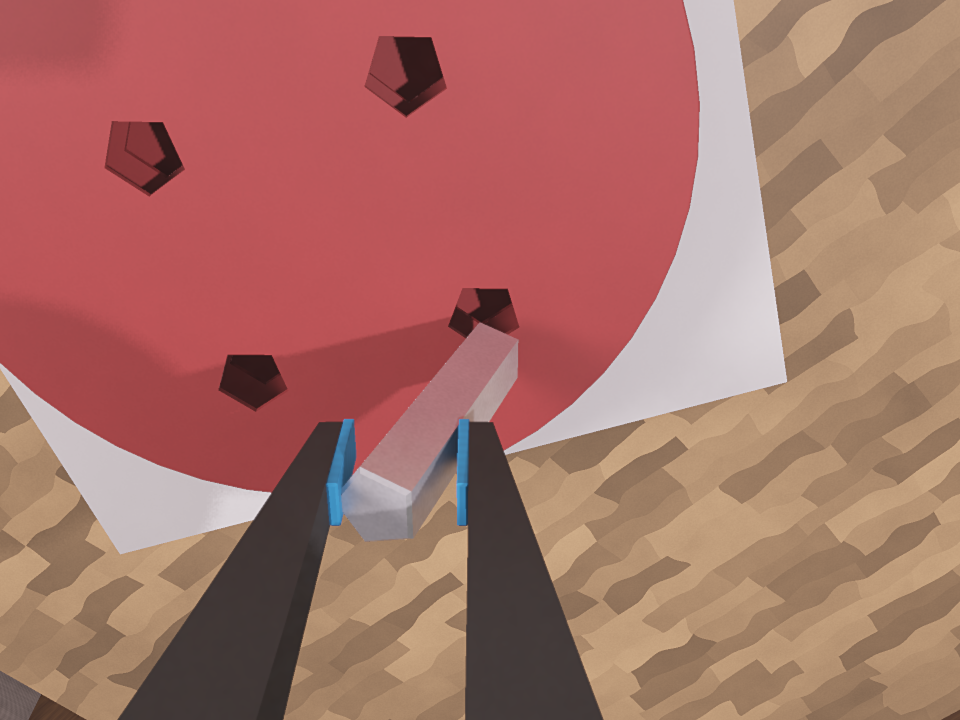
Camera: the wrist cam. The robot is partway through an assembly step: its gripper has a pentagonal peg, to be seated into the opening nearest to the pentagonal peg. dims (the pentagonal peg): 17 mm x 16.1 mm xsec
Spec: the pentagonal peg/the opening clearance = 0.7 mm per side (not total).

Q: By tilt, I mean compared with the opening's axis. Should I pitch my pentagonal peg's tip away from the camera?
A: No.
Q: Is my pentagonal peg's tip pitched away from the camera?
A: Yes.
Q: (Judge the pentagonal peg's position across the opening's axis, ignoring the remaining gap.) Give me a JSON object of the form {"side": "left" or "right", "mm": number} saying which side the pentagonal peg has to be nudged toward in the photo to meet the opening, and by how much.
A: {"side": "left", "mm": 1}
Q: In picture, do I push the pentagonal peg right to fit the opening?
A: No
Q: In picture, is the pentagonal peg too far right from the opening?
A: Yes
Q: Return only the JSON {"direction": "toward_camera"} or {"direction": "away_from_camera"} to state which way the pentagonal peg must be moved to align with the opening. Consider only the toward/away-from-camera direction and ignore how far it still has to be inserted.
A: {"direction": "toward_camera"}
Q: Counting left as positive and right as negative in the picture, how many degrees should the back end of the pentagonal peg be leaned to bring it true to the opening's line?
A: -20°
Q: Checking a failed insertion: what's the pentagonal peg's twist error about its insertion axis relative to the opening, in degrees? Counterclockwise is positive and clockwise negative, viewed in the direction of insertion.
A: -16°
